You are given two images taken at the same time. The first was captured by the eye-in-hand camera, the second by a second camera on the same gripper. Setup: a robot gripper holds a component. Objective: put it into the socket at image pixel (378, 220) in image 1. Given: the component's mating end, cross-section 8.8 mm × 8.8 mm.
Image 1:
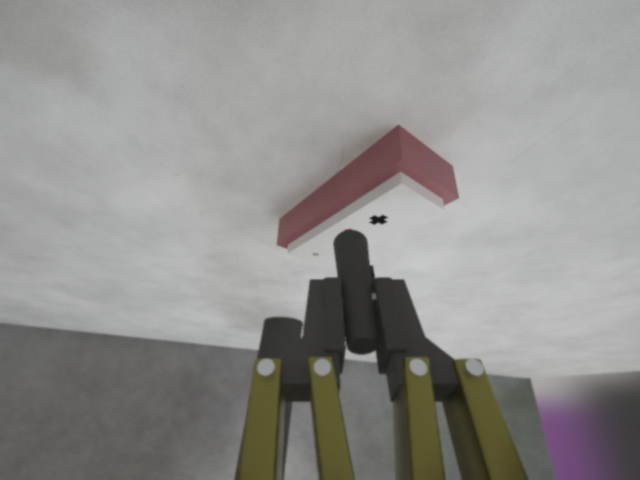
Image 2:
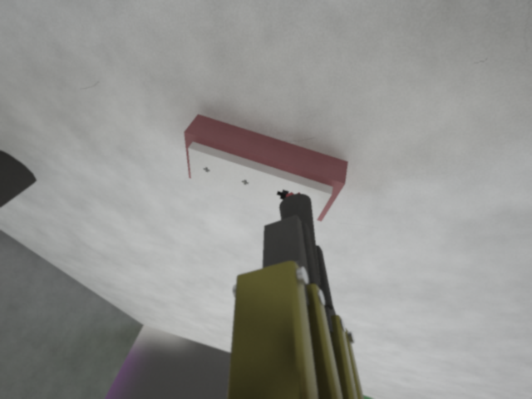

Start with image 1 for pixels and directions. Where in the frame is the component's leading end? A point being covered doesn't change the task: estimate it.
[349, 235]
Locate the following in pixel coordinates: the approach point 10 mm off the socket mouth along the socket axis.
[379, 237]
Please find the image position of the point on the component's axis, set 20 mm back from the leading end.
[353, 272]
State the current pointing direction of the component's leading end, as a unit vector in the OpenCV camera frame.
[0.00, -0.72, 0.69]
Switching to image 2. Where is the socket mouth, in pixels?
[284, 195]
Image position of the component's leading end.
[294, 197]
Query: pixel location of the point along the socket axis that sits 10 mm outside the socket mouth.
[280, 207]
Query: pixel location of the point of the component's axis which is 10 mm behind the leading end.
[296, 212]
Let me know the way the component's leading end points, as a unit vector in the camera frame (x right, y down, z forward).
[0.00, -0.72, 0.69]
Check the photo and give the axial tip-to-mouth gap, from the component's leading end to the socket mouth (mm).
19.7 mm
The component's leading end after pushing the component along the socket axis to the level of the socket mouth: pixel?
[301, 171]
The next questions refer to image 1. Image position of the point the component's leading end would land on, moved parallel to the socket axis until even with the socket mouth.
[349, 197]
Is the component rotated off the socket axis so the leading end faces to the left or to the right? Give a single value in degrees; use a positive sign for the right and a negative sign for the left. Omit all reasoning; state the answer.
-5
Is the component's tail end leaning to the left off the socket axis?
No
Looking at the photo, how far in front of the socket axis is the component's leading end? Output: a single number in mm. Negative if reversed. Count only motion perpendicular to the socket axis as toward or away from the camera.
20.0
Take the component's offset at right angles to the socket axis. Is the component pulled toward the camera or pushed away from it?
pulled
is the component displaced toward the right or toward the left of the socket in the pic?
toward the left
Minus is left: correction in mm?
13.1 mm
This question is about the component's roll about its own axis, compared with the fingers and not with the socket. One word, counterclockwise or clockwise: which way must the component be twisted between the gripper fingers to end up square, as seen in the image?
clockwise
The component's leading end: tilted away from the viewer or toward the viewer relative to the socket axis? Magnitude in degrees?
Away, 17°
